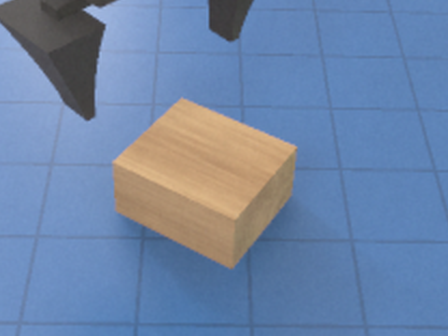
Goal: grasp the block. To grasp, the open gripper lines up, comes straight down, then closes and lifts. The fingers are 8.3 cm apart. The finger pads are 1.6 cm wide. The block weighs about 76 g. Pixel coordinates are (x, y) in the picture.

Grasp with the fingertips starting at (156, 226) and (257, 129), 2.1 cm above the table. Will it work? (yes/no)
yes
